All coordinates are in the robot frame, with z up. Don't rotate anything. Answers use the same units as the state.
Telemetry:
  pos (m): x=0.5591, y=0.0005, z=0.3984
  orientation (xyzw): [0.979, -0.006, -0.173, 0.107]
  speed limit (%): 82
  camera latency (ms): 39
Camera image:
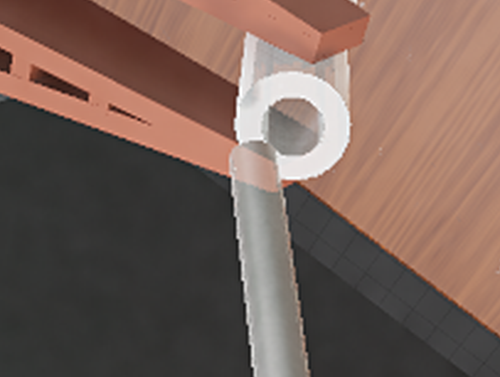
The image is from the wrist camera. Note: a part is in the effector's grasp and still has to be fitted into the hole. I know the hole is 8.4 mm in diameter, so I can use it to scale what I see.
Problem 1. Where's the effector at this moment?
x=0.5591, y=0.0005, z=0.3984
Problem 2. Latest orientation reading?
[0.979, -0.006, -0.173, 0.107]
